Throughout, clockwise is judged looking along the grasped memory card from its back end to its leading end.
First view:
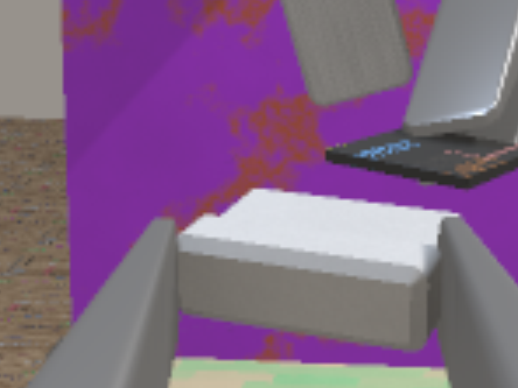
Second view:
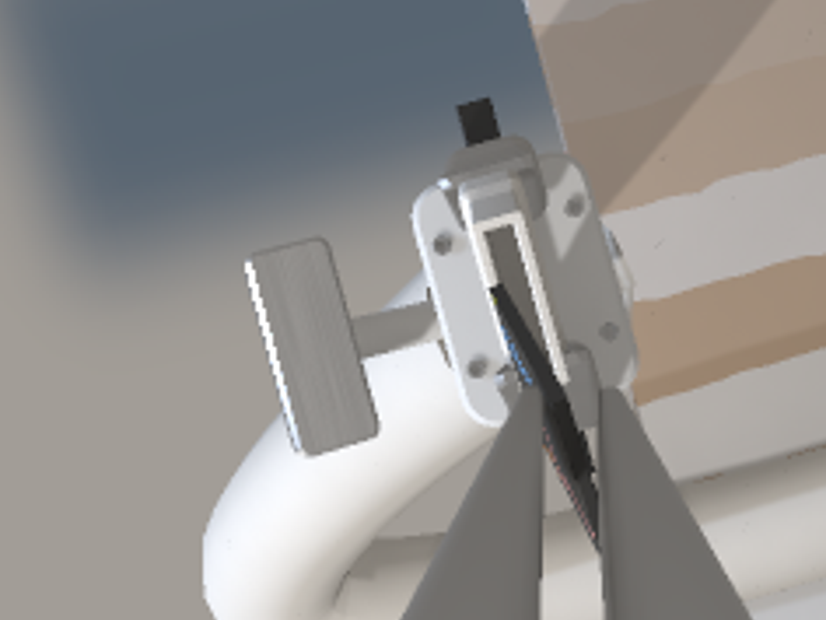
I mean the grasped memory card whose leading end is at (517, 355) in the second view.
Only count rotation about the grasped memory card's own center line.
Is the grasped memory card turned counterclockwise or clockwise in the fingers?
counterclockwise
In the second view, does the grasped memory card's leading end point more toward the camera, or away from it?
away
